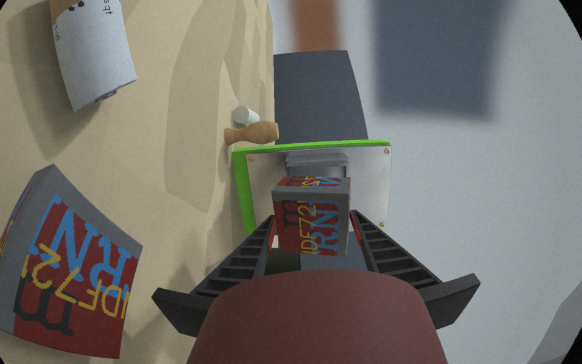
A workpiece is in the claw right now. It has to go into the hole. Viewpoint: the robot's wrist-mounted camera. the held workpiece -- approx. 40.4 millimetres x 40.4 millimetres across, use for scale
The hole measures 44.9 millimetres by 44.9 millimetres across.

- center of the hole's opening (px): [319, 194]
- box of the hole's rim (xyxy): [289, 166, 346, 220]
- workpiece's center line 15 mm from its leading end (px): [313, 218]
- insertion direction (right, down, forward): [0.10, -0.30, 0.95]
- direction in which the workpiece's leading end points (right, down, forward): [0.33, -0.38, 0.87]
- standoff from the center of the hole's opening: 3.70 cm
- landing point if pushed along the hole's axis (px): [315, 187]
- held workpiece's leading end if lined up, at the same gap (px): [323, 214]

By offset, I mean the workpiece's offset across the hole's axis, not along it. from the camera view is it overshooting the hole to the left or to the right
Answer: to the left

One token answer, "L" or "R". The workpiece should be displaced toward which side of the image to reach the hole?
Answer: R

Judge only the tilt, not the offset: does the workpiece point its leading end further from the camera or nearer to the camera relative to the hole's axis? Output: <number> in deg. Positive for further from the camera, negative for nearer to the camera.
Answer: -3

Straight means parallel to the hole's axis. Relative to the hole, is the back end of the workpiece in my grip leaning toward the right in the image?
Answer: No

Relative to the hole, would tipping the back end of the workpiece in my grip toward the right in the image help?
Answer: Yes

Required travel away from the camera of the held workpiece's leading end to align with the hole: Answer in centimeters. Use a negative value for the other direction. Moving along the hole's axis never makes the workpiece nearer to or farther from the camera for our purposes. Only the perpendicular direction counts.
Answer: 0.65

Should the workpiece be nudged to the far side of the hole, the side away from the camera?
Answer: Yes

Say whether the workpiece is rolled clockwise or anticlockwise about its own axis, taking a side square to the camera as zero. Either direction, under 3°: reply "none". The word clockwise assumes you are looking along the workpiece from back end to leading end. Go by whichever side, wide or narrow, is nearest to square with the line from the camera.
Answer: anticlockwise
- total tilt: 15°
